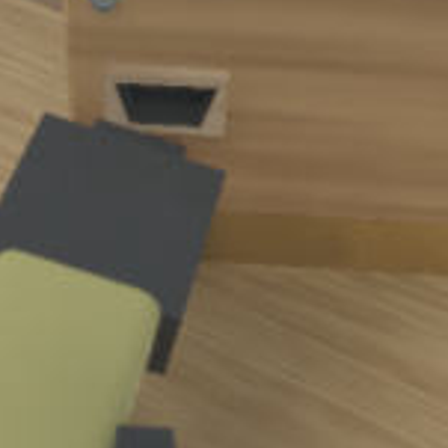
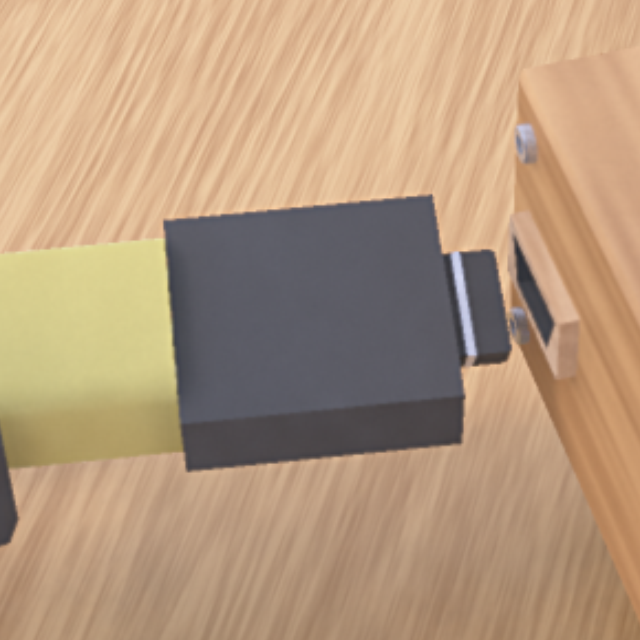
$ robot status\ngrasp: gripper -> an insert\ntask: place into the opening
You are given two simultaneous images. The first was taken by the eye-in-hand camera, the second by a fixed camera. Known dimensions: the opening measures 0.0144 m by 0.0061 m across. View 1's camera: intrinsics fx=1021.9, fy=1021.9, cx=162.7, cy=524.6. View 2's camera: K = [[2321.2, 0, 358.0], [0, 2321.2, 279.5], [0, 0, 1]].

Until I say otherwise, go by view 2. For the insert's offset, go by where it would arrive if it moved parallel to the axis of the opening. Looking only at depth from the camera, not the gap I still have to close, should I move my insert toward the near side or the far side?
Toward the near side.
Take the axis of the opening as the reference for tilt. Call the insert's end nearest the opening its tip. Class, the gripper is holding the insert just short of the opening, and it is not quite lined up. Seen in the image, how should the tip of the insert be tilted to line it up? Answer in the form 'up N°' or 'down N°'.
up 6°
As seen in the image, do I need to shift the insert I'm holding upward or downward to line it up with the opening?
upward
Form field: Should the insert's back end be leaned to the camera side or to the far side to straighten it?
The back end should be leaned 6° to the camera side.
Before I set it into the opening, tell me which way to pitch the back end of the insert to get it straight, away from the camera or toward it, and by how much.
Toward the camera by 6°
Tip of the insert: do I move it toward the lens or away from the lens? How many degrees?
Away from the lens, 6°
